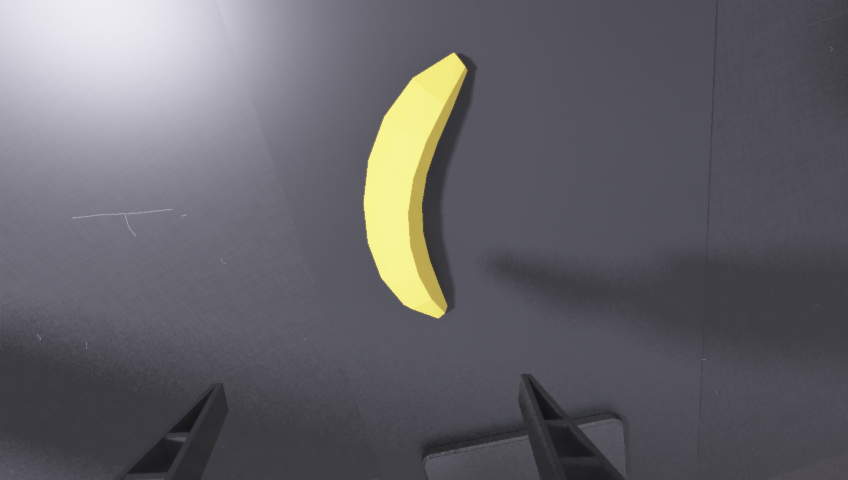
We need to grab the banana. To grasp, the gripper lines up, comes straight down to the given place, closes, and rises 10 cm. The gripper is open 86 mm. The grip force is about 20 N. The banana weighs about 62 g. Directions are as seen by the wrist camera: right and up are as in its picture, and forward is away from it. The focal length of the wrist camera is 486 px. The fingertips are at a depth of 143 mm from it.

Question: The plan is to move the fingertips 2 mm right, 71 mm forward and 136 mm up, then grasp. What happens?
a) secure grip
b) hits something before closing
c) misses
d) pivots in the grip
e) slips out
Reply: c

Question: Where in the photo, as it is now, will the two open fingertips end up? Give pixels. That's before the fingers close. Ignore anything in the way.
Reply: [296, 33] and [491, 33]

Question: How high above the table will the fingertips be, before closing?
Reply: 15 mm
